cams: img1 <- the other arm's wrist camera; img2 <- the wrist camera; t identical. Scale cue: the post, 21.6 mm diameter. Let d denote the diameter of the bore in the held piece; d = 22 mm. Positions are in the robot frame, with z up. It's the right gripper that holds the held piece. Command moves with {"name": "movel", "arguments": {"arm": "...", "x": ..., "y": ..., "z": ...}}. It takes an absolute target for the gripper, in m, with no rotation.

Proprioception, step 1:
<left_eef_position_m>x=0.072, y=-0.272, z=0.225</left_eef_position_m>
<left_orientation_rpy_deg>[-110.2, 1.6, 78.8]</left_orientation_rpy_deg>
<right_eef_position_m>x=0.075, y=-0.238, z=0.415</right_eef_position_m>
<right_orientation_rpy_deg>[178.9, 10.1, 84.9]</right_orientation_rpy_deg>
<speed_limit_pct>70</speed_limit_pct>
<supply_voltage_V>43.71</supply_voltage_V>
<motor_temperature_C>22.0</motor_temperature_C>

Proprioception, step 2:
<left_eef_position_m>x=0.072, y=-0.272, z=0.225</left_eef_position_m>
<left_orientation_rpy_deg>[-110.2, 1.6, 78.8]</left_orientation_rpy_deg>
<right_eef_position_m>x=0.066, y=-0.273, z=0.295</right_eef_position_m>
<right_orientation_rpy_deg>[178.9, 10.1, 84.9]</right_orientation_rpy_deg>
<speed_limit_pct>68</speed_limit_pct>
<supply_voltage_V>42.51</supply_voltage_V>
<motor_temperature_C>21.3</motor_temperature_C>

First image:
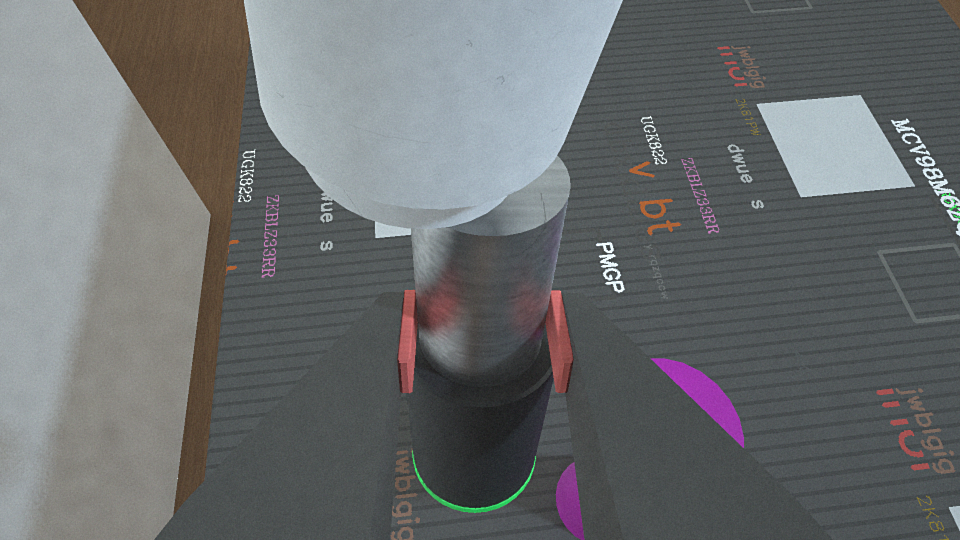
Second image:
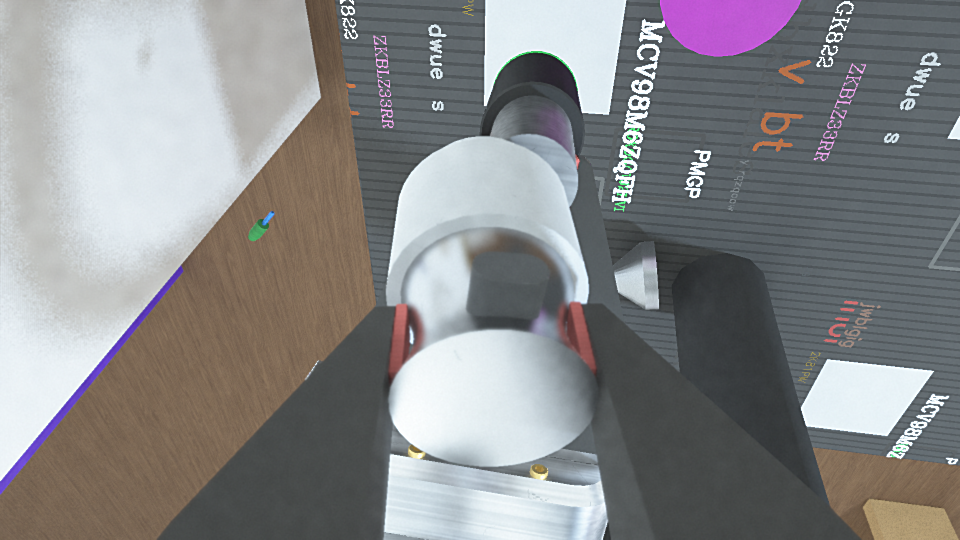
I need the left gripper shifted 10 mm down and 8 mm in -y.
{"name": "movel", "arguments": {"arm": "left", "x": 0.072, "y": -0.280, "z": 0.215}}

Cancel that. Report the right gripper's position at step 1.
x=0.075, y=-0.238, z=0.415
